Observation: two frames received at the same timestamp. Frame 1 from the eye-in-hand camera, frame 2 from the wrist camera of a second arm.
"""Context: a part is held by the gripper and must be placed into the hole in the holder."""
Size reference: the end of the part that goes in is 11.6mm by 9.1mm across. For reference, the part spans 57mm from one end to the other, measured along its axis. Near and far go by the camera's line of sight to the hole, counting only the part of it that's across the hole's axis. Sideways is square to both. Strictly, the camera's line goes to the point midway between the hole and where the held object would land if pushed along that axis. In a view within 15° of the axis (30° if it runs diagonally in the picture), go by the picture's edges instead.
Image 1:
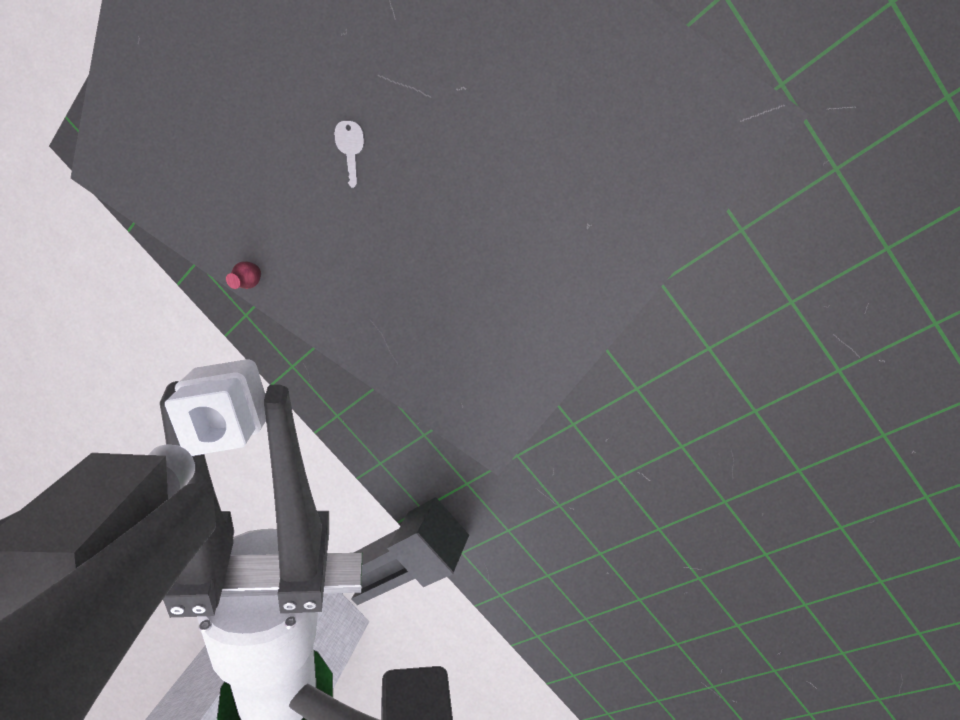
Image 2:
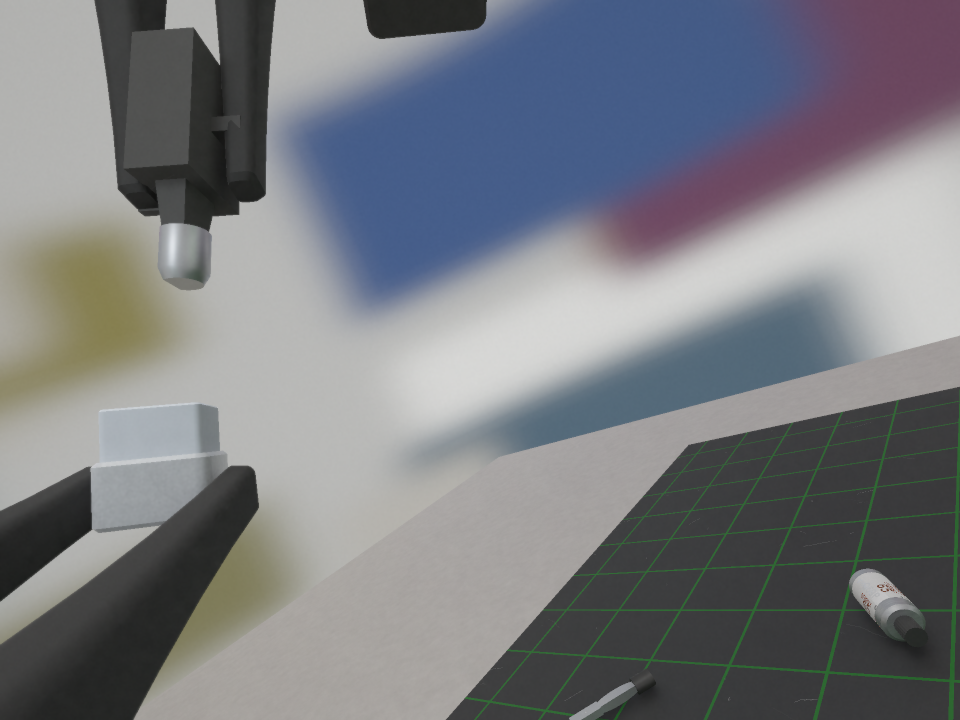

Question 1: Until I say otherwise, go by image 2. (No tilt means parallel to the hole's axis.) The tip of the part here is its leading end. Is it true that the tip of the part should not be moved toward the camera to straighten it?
Yes
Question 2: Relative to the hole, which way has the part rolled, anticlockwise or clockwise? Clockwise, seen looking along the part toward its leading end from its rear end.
clockwise
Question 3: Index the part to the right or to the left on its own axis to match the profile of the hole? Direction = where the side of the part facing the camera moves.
right
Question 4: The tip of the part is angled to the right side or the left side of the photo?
It is angled to the left side.
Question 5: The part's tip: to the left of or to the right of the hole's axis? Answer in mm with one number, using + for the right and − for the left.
4.9
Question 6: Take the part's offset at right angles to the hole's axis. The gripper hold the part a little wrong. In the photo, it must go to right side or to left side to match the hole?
Left side
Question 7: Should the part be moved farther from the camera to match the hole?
No
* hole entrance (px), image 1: (205, 424)
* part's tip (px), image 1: (174, 461)
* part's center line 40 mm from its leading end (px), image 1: (89, 556)
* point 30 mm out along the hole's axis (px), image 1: (160, 479)
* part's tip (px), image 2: (182, 284)
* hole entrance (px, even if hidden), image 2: (163, 408)
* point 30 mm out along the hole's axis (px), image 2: (158, 275)
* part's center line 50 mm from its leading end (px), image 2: (190, 92)
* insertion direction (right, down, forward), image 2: [0.10, 0.99, -0.11]
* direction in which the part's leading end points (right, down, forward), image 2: [0.06, 0.98, -0.19]
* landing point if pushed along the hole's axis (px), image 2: (188, 407)
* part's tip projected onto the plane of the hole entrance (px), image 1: (215, 411)
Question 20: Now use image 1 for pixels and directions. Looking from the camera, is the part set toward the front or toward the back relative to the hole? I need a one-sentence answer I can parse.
It is set toward the front.
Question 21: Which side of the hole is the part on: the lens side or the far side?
the lens side
